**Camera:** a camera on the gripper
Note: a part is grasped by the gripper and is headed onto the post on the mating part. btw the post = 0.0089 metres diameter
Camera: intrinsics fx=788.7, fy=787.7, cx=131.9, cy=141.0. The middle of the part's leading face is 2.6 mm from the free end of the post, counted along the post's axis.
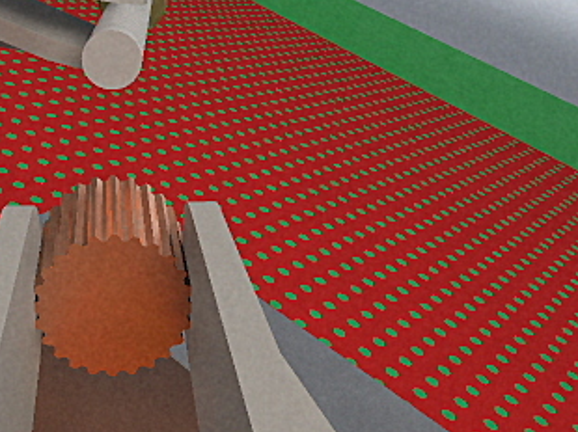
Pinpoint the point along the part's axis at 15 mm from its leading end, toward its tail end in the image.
(113, 290)

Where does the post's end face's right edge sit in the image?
(141, 66)

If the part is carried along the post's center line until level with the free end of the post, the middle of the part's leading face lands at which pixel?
(113, 232)

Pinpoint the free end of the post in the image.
(111, 60)

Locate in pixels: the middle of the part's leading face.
(111, 239)

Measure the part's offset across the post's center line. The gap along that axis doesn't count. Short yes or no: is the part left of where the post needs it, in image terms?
No

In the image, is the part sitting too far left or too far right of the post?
Right

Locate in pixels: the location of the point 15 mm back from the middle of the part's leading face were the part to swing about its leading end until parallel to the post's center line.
(104, 285)

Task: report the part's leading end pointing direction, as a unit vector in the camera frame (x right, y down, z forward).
[-0.03, -0.34, 0.94]

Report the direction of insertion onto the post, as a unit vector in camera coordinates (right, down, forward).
[0.05, -0.30, 0.95]

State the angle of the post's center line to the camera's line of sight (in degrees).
12 degrees

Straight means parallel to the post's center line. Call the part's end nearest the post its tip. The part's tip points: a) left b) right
a

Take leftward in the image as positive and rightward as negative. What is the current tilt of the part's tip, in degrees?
5°

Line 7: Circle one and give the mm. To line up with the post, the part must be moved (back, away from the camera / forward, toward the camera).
Forward, toward the camera, 27.0 mm

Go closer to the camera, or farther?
Closer.

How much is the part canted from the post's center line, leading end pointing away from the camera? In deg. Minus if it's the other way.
-1
